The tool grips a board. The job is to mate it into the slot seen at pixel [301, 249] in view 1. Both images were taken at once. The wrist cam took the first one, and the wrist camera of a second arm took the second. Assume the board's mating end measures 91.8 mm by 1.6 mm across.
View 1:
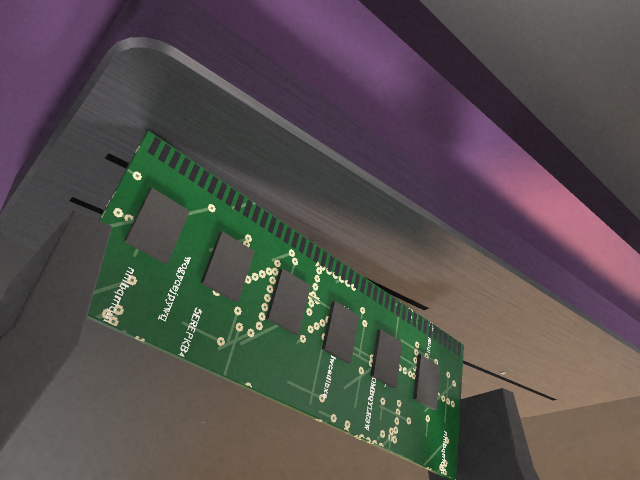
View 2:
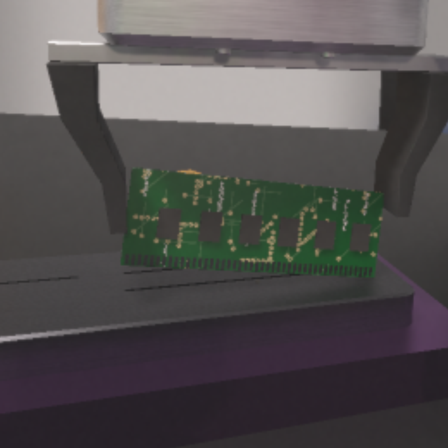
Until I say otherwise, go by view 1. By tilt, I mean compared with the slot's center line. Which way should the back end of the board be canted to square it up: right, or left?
It should be canted right.

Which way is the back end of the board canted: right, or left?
It's canted left.

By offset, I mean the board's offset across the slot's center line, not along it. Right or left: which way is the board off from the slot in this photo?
It's off to the right.

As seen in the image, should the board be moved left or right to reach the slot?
Left

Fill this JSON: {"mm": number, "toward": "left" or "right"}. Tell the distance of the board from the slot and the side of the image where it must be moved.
{"mm": 8, "toward": "left"}

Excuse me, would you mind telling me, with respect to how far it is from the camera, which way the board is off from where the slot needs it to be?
Too near the camera

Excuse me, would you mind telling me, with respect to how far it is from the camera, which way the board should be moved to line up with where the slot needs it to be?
Farther from the camera

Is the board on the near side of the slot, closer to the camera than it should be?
Yes
